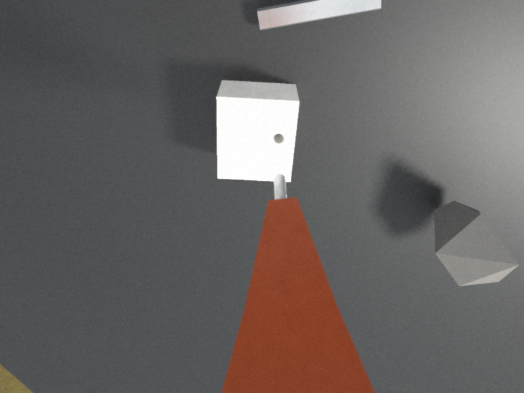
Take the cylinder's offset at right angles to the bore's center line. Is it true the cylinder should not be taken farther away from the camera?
Yes
